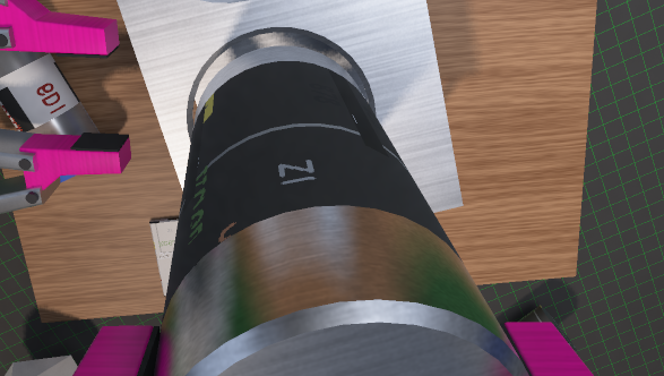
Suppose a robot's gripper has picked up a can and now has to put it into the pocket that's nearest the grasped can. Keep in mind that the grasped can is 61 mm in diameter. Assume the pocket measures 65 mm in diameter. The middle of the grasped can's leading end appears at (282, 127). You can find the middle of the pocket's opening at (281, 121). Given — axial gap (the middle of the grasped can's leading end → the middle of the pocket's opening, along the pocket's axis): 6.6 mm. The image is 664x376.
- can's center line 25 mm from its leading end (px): (288, 159)
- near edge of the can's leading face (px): (286, 49)
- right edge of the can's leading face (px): (360, 128)
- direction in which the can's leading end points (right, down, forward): [-0.13, -0.38, 0.92]
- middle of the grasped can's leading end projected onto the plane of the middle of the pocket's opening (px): (282, 121)
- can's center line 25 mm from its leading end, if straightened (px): (281, 153)
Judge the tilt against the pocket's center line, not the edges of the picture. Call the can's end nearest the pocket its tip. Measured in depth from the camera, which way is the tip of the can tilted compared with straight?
Toward the camera
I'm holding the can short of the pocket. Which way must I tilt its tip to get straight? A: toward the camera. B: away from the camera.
B
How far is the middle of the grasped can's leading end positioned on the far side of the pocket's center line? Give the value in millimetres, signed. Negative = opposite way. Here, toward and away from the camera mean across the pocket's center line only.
0
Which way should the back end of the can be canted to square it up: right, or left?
It should be canted left.
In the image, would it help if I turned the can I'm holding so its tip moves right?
Yes
